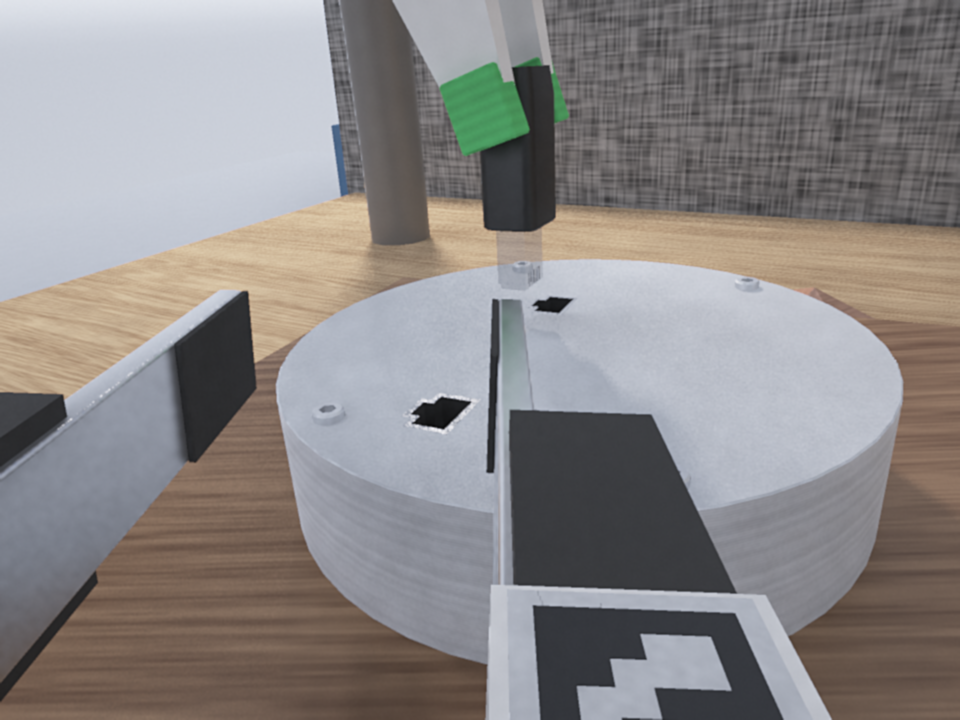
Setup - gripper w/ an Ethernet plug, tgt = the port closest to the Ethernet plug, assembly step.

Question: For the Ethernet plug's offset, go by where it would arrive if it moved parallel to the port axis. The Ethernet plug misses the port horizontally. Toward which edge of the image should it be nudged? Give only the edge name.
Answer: right

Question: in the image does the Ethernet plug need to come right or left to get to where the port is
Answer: right

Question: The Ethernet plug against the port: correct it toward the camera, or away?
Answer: away

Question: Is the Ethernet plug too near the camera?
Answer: Yes

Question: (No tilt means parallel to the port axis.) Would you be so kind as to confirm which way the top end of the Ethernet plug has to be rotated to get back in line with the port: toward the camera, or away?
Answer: Toward

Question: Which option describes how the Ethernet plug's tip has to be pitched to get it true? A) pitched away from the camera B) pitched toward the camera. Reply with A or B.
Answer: A

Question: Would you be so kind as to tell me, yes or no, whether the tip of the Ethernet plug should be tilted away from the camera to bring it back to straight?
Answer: Yes
